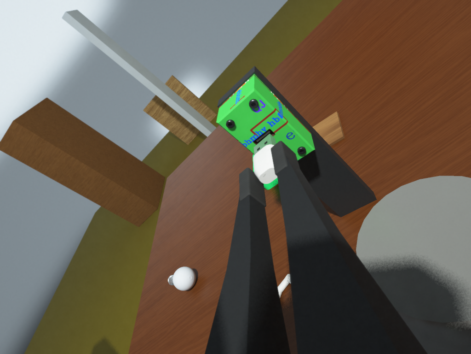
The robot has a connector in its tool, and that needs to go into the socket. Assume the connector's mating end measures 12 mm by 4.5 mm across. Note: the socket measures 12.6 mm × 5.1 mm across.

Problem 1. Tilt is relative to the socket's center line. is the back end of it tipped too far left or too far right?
right
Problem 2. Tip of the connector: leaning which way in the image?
Left
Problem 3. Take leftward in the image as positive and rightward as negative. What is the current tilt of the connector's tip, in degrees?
4°
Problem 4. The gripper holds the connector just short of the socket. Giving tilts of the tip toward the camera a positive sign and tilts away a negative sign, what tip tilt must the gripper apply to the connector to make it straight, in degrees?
+3°
